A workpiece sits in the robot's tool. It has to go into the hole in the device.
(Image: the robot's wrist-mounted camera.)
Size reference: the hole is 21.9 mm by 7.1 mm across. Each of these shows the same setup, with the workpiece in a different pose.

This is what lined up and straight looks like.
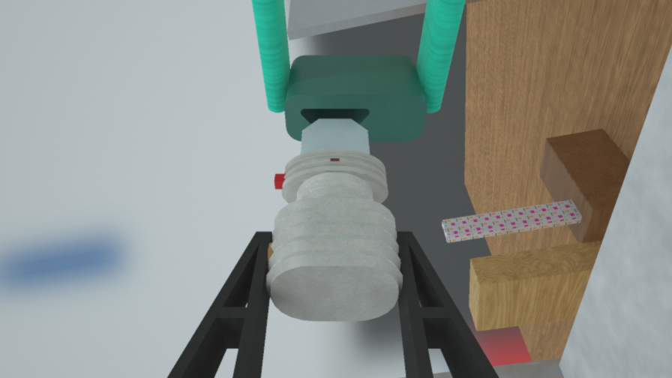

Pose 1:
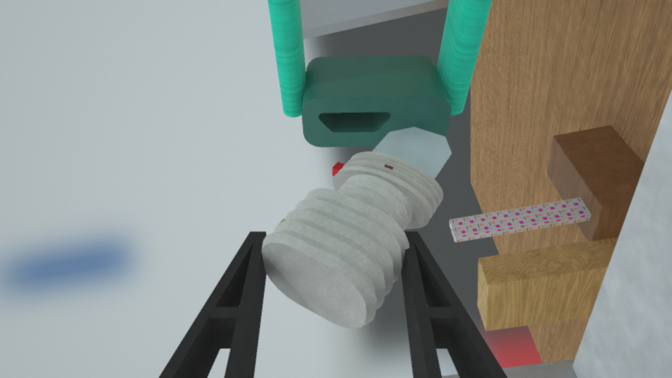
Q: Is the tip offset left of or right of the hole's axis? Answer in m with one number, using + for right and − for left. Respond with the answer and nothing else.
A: 0.0214

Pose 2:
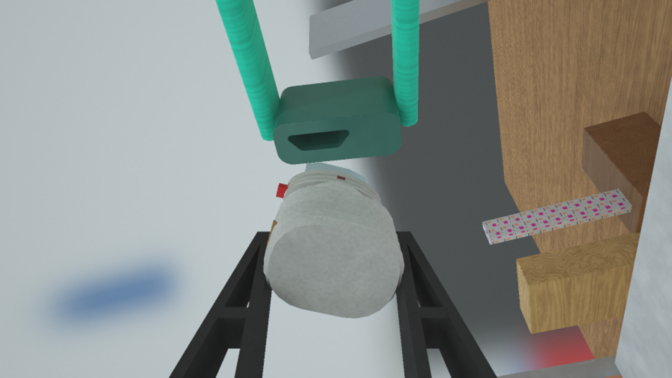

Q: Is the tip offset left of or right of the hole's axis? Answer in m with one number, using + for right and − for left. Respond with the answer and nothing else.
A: 0.0055
